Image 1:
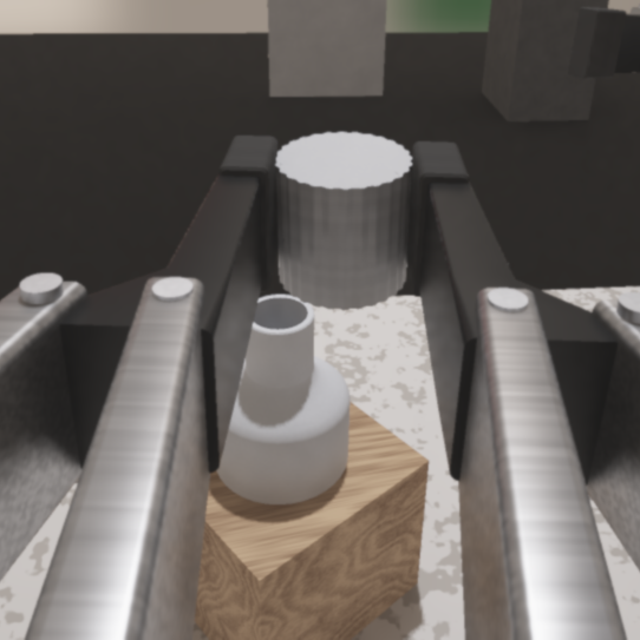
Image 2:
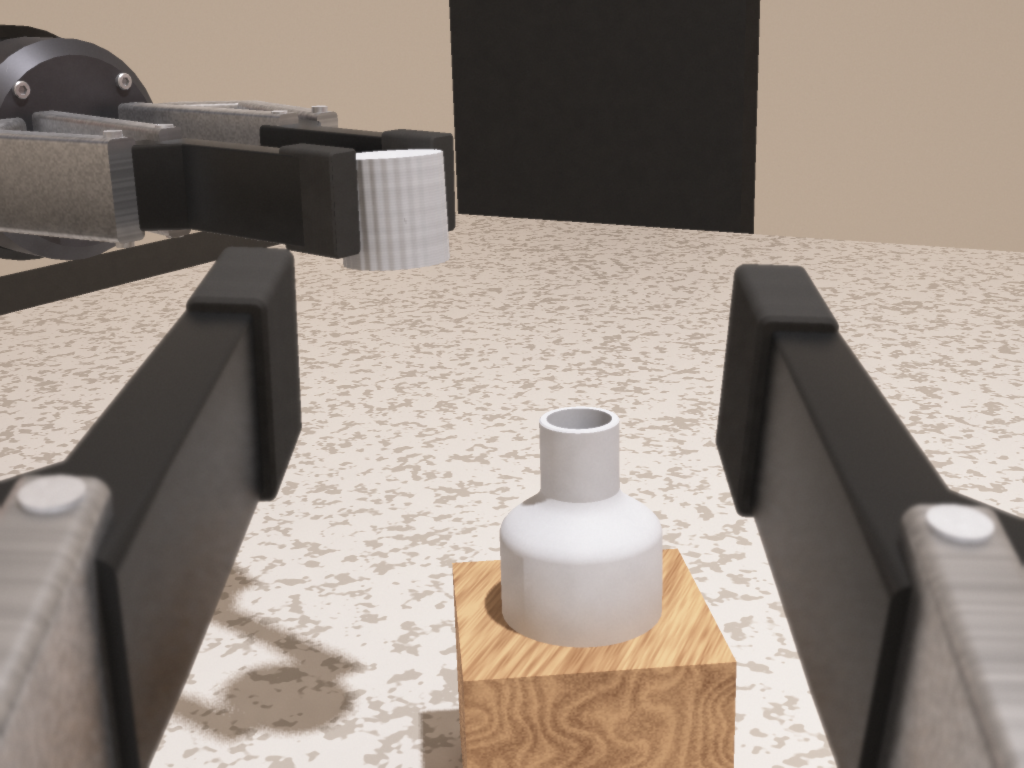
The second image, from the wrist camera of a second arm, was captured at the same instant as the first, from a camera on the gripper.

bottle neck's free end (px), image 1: [278, 312]
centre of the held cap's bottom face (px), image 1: [342, 273]
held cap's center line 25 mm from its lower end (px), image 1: [343, 160]
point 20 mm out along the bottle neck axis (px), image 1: [277, 248]
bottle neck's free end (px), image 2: [579, 418]
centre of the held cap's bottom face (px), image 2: [396, 261]
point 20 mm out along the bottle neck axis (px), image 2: [578, 338]
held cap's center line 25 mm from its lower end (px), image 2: [388, 156]
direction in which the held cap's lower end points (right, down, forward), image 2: [0.05, 0.97, 0.25]
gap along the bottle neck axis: 37.3 mm
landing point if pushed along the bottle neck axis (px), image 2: [405, 408]
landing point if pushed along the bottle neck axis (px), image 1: [339, 416]
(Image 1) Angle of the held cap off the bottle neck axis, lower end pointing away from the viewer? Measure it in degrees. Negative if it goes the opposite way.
2
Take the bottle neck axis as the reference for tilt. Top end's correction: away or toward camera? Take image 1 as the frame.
away
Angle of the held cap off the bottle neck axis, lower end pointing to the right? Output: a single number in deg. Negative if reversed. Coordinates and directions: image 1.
1
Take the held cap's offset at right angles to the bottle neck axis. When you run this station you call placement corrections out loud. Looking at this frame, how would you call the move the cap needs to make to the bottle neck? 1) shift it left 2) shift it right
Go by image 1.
1
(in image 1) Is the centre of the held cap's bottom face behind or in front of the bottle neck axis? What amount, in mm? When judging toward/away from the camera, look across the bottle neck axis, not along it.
in front, 41.7 mm
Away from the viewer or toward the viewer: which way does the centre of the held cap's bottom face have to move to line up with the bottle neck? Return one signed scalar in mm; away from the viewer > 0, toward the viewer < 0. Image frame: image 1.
41.7
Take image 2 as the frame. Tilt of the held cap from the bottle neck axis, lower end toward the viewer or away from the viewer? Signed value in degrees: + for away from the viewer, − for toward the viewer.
-2
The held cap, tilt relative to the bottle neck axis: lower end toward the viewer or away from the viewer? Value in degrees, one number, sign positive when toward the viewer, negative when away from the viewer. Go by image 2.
2
